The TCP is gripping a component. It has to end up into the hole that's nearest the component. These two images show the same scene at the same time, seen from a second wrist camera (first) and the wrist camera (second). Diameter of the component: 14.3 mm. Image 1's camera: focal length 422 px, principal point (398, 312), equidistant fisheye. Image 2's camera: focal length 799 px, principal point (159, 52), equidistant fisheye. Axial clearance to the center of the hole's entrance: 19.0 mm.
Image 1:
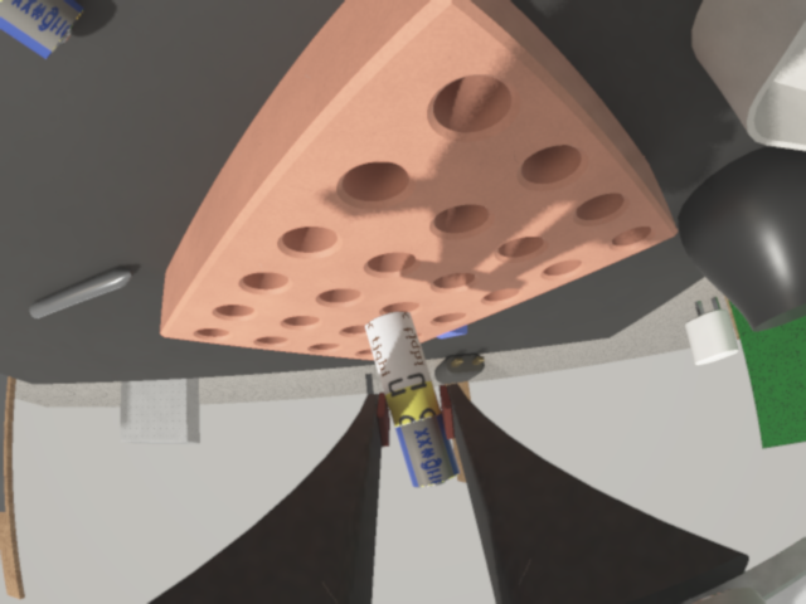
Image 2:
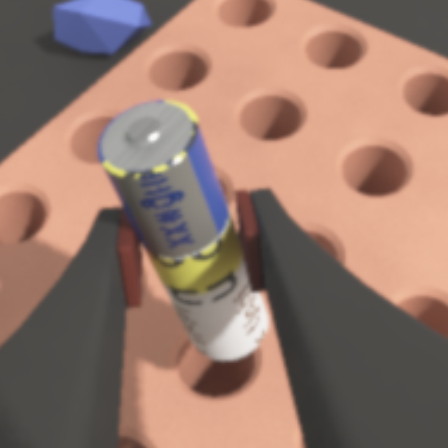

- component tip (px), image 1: (387, 319)
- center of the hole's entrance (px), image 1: (392, 266)
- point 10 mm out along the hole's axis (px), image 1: (395, 294)
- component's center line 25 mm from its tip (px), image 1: (411, 399)
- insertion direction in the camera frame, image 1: [-0.11, -0.94, 0.34]
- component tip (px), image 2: (229, 326)
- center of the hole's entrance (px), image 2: (215, 359)
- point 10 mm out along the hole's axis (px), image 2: (212, 336)
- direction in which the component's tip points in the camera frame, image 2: [0.28, 0.76, 0.59]
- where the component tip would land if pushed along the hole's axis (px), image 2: (232, 370)
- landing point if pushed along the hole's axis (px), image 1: (381, 263)

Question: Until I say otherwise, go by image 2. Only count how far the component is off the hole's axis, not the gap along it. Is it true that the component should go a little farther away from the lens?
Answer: Yes

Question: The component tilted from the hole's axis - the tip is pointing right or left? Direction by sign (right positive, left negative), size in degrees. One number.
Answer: +10

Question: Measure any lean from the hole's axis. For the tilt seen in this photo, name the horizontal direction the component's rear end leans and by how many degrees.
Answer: Left, 10°

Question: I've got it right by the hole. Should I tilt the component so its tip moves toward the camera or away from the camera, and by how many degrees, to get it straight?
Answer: Tip away from the camera, 5°

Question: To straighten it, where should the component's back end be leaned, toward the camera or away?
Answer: It should be leaned toward the camera.

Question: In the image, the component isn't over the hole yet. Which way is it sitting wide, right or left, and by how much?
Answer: Right, 3 mm
